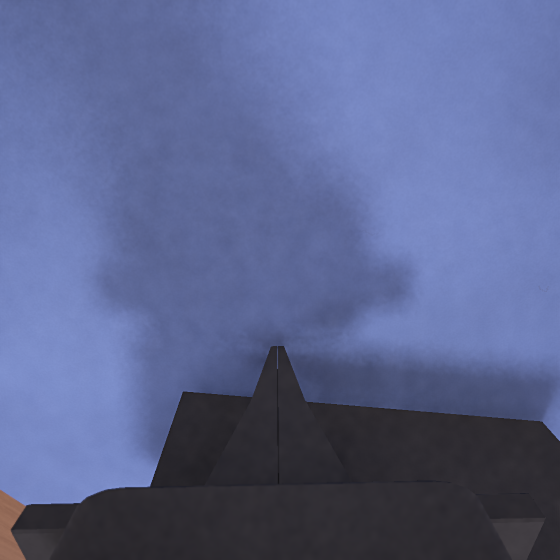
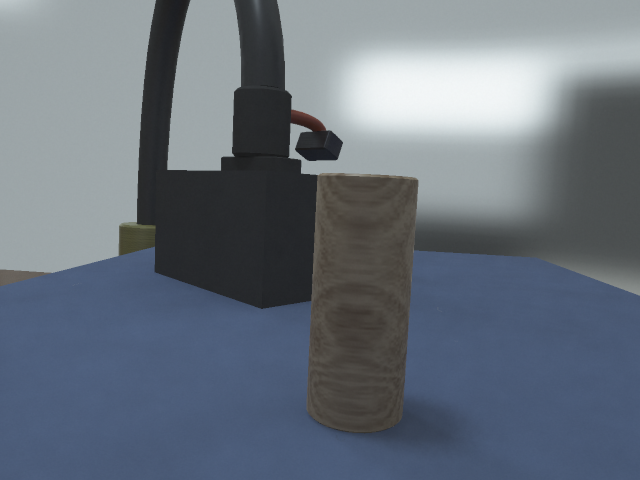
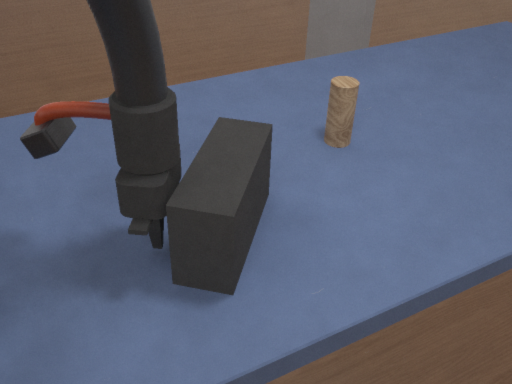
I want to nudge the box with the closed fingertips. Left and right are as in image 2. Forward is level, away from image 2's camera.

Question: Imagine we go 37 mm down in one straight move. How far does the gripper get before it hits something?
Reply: About 7 mm
